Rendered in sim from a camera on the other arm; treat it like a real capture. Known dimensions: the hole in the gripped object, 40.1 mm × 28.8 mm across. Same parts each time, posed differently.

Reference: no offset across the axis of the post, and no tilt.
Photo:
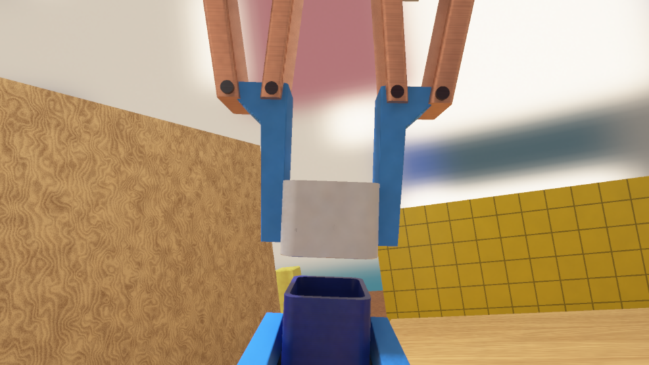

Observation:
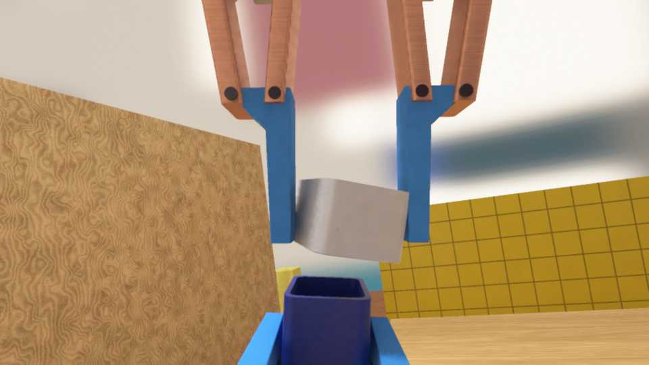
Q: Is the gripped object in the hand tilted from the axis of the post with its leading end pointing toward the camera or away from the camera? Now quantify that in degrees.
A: 0°
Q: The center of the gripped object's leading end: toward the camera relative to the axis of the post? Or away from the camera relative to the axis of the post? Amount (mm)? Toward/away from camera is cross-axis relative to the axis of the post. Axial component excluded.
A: away, 2.7 mm
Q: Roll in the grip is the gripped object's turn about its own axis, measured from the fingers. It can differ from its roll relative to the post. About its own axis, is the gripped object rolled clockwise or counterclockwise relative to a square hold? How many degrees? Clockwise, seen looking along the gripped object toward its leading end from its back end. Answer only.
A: counterclockwise, 20°
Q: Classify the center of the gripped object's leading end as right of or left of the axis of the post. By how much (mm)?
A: right, 4.0 mm

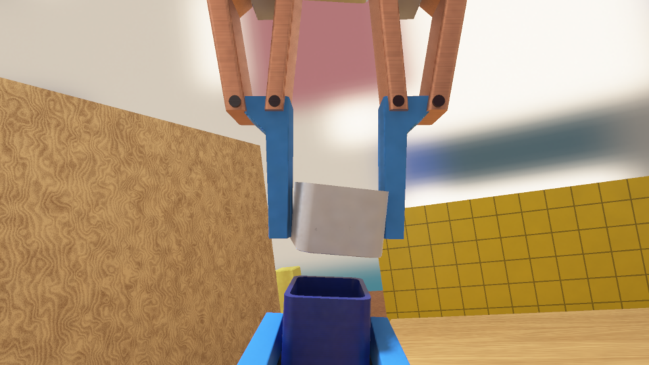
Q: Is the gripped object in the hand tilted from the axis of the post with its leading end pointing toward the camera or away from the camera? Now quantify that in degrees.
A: away, 3°
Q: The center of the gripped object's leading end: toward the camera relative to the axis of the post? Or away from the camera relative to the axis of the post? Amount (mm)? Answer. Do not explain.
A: away, 14.5 mm
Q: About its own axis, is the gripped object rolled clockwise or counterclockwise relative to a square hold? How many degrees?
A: counterclockwise, 11°
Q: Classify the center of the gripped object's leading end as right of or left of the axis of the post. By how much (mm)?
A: right, 0.7 mm

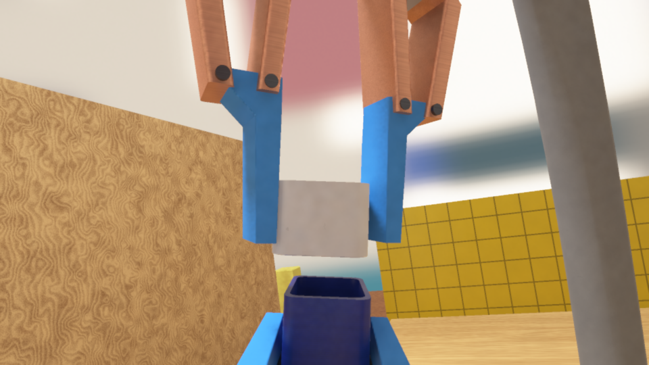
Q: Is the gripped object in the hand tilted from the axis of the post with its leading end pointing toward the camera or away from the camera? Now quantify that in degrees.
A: 0°
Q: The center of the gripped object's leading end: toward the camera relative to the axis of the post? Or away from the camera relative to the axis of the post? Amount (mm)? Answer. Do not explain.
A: away, 2.5 mm
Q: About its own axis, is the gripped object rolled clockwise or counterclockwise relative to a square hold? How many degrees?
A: clockwise, 24°
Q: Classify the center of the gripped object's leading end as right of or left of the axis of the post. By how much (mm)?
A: left, 3.2 mm

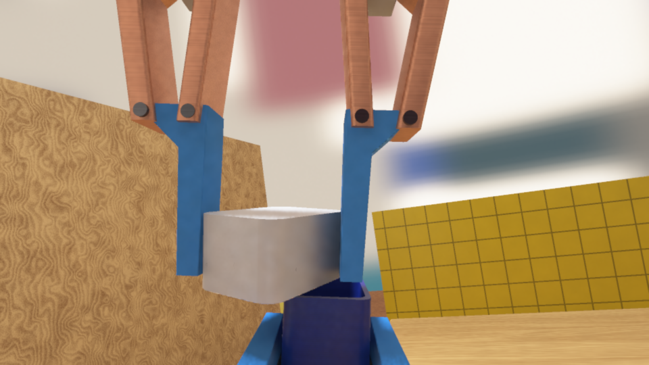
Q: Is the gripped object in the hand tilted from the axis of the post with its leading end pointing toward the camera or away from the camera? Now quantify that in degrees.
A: away, 4°
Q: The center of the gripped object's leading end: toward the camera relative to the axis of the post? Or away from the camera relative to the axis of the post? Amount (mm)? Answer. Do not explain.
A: toward, 6.7 mm
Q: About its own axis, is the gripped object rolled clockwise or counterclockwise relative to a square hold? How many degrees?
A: clockwise, 31°
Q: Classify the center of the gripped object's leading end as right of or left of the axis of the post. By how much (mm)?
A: left, 18.4 mm

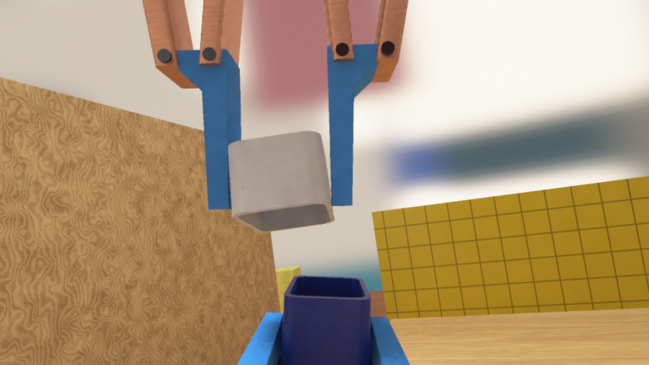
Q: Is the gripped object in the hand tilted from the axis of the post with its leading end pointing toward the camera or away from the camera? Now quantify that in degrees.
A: toward, 12°
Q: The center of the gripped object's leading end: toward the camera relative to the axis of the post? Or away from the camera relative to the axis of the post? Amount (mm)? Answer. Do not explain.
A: toward, 2.3 mm
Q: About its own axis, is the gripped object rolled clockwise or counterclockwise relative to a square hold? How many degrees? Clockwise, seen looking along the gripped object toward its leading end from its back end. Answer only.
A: clockwise, 3°
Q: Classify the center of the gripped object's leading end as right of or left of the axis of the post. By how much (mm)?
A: left, 14.9 mm

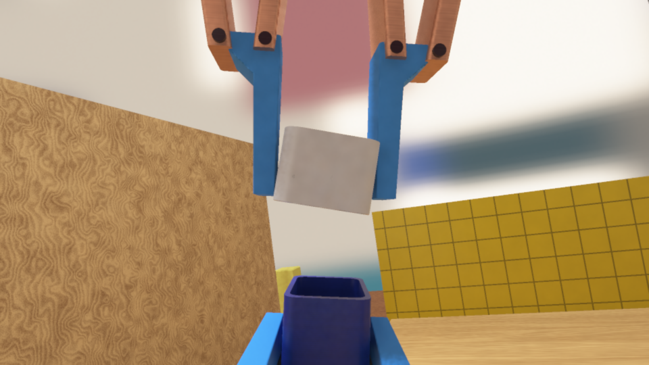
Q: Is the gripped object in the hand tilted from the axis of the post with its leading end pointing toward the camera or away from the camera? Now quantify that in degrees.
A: 0°
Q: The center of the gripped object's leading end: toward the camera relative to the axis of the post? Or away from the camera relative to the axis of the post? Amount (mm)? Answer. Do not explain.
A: toward, 1.0 mm
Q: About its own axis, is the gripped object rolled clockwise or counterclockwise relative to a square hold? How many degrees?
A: 0°
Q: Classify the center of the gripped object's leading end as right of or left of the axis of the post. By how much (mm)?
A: left, 4.4 mm
